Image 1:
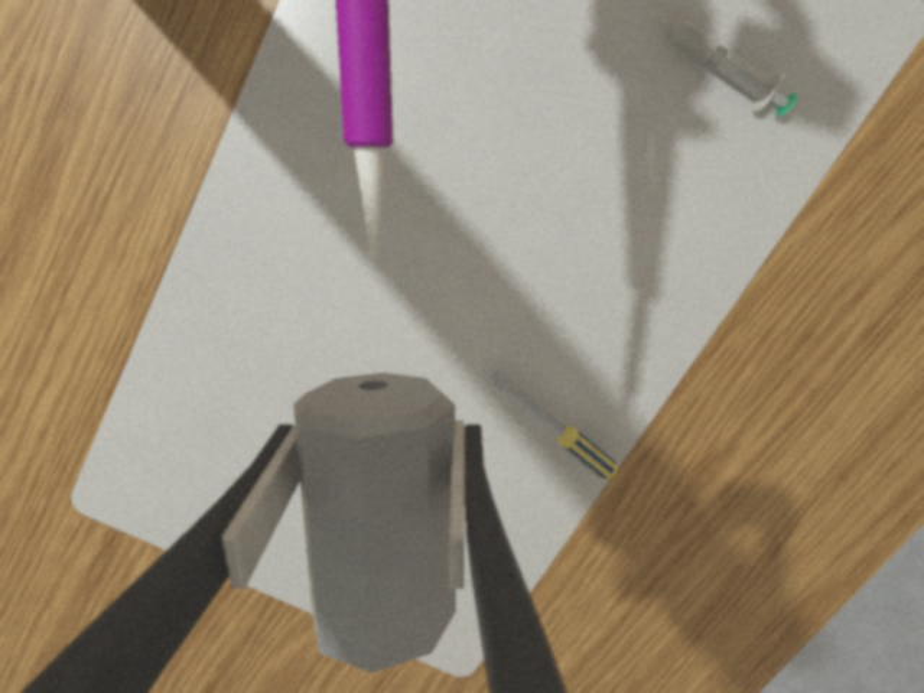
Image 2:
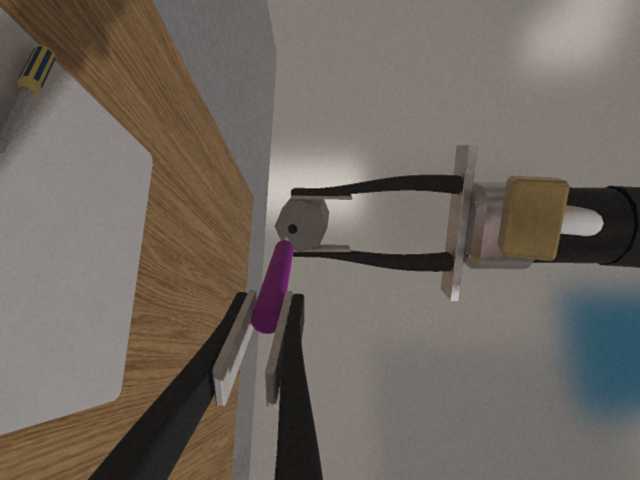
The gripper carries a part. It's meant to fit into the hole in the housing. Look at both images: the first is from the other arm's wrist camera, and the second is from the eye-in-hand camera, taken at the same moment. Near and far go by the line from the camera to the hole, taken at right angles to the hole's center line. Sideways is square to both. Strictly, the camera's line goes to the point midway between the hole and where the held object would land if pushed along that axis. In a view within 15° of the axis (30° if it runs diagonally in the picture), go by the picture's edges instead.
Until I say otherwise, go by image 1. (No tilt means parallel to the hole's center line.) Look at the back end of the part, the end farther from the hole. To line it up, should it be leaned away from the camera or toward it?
Away
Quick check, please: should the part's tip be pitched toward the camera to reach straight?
Yes
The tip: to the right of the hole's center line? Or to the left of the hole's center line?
right
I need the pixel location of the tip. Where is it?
[374, 259]
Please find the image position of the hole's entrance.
[373, 385]
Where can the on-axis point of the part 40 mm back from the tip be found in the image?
[363, 37]
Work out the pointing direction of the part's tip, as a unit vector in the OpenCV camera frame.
[-0.01, 0.94, 0.33]
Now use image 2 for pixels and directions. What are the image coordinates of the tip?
[287, 237]
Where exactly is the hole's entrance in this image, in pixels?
[292, 229]
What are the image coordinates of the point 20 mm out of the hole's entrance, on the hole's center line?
[288, 237]
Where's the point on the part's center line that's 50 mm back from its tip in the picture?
[279, 267]
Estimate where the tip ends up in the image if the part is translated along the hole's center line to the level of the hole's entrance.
[292, 226]
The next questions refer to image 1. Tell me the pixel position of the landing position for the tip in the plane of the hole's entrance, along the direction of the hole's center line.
[379, 385]
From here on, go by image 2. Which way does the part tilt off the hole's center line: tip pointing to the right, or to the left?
left
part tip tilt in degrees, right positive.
-3
